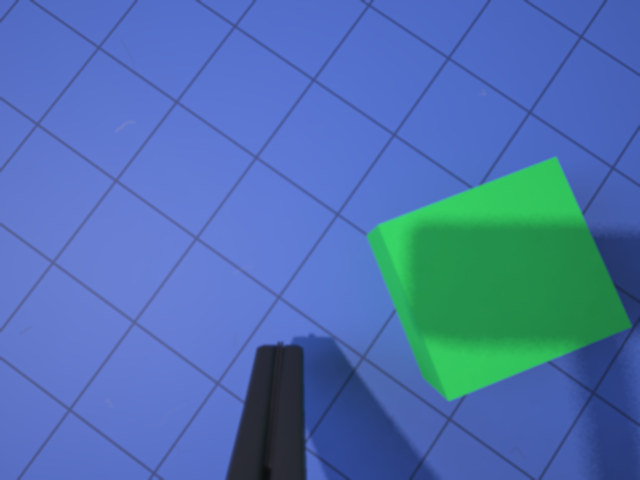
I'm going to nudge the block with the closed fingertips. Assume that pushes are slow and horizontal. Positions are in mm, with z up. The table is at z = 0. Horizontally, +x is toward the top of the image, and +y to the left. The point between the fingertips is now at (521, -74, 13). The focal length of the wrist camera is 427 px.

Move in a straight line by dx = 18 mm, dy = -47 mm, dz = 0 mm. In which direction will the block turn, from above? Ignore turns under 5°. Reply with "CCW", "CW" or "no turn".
no turn

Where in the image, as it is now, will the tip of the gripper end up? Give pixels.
(454, 288)

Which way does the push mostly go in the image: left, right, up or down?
right

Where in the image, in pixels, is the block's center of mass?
(484, 276)

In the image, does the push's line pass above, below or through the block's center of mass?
Through it

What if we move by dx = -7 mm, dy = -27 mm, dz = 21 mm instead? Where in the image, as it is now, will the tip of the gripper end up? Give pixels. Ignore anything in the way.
(399, 410)

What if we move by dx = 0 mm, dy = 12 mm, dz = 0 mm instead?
(235, 357)

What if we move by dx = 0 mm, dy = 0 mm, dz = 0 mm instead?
(281, 357)
